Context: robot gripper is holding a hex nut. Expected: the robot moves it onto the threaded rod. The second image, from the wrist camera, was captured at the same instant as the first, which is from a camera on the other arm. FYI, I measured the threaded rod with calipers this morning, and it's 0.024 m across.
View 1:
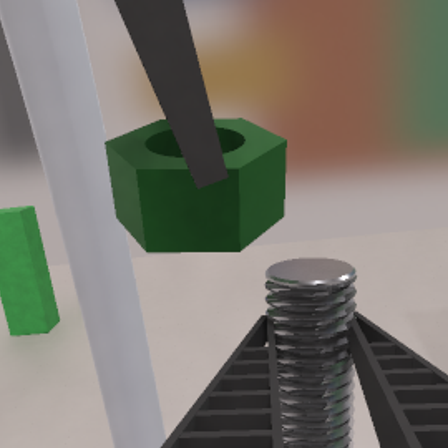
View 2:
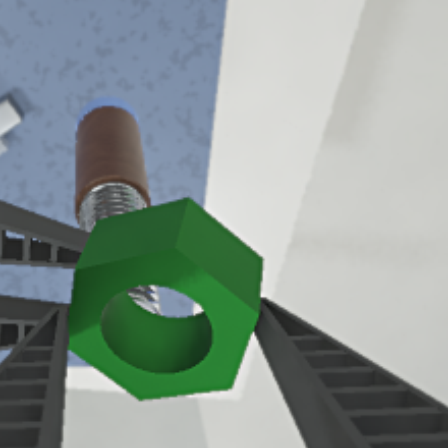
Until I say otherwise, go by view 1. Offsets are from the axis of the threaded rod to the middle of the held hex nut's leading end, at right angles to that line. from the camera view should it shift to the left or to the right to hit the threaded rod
to the right

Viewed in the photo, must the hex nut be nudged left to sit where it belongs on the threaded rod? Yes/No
No

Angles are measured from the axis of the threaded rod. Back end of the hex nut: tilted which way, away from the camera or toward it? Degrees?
Toward the camera, 14°

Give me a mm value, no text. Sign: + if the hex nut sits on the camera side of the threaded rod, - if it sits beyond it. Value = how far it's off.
-7.7

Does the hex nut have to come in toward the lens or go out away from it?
in

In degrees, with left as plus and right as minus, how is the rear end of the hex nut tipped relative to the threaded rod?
-2°

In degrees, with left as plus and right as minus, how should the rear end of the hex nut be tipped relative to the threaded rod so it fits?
+2°

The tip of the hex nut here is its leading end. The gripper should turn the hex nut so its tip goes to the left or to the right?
So the tip goes to the right.
